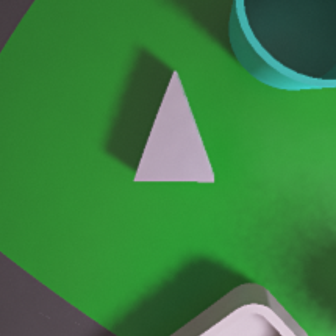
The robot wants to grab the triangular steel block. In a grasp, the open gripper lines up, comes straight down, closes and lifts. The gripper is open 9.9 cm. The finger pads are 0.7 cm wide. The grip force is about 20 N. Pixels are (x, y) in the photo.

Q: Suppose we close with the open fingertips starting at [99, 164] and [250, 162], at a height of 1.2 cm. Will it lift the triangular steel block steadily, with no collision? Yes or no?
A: Yes
